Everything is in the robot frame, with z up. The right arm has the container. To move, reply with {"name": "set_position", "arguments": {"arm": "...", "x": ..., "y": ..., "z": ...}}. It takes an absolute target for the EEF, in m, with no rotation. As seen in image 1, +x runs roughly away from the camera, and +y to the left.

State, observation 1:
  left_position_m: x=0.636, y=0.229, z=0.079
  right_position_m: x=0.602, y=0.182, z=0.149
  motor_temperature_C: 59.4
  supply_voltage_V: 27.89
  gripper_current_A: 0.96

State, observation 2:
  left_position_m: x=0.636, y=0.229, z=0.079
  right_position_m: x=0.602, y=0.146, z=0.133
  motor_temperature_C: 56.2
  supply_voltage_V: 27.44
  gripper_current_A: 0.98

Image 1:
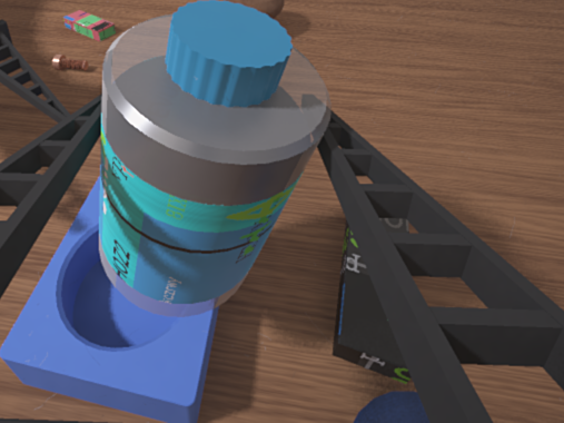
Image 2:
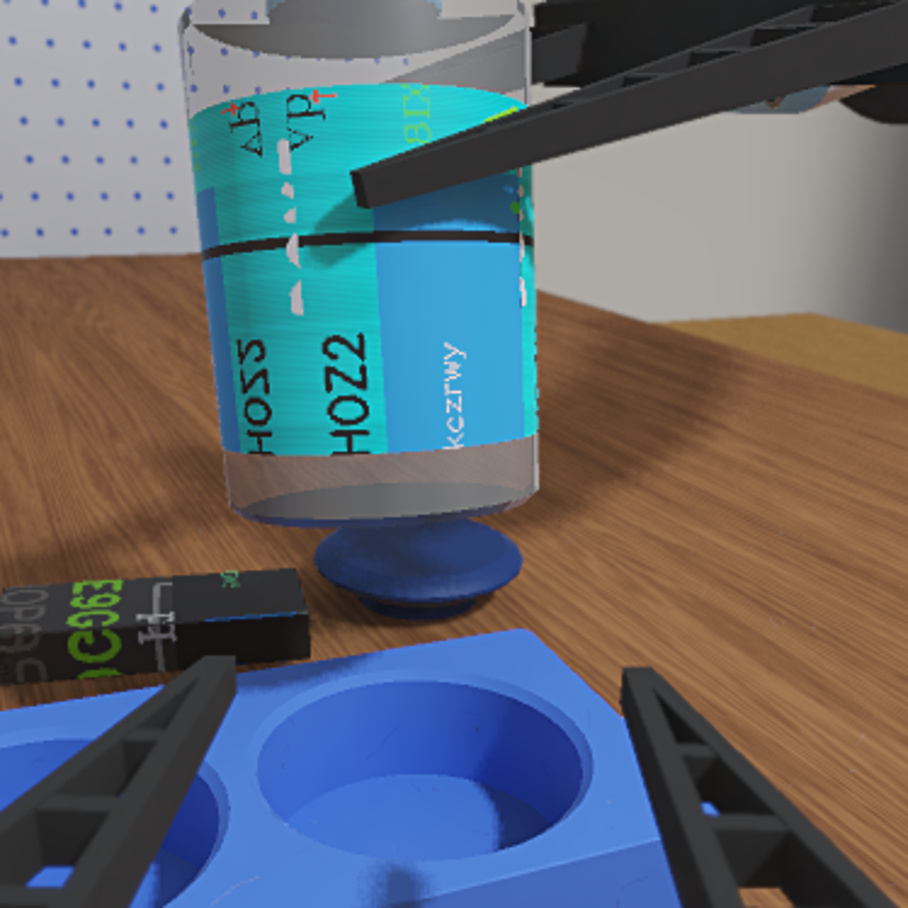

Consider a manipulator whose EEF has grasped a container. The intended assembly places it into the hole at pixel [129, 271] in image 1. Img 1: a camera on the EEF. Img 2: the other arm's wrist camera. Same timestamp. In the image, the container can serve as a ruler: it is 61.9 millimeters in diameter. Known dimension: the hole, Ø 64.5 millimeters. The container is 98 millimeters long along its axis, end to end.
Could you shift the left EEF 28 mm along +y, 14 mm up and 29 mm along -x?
{"name": "set_position", "arguments": {"arm": "left", "x": 0.607, "y": 0.257, "z": 0.093}}
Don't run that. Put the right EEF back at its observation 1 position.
{"name": "set_position", "arguments": {"arm": "right", "x": 0.602, "y": 0.182, "z": 0.149}}
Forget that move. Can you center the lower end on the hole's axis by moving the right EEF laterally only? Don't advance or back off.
{"name": "set_position", "arguments": {"arm": "right", "x": 0.613, "y": 0.171, "z": 0.133}}
